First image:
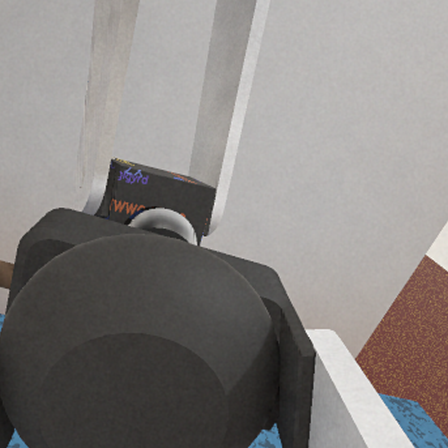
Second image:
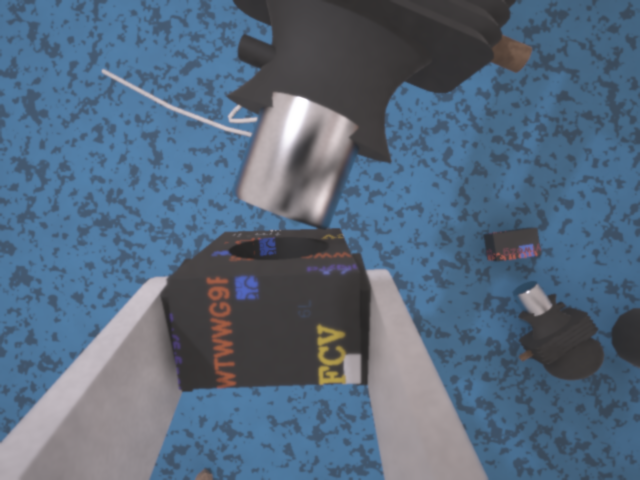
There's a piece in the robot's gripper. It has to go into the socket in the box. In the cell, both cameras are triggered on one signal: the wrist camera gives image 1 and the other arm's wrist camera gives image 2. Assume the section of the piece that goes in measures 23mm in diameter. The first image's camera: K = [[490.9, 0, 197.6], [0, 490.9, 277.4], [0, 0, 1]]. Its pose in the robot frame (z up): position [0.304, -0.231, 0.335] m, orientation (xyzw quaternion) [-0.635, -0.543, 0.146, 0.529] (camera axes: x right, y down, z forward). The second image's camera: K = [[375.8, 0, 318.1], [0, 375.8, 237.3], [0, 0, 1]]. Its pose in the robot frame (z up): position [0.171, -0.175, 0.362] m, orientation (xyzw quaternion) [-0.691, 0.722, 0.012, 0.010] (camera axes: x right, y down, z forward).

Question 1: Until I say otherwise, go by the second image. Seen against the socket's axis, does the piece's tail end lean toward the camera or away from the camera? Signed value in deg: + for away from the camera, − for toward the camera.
4

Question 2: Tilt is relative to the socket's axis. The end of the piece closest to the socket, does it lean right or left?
It leans left.

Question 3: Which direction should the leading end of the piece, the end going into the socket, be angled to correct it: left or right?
right

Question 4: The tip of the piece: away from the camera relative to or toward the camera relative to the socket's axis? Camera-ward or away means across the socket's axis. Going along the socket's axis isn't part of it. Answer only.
toward

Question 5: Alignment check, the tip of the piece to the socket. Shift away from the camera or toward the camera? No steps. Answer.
away
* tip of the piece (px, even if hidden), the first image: [160, 243]
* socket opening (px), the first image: [151, 241]
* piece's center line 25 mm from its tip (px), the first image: [156, 272]
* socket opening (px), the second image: [279, 247]
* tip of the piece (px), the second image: [279, 212]
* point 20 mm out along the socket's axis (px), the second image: [275, 159]
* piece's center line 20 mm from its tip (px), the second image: [311, 126]
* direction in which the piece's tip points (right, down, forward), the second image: [-0.36, 0.93, 0.08]
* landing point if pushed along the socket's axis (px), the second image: [281, 248]
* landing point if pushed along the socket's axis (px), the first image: [151, 235]
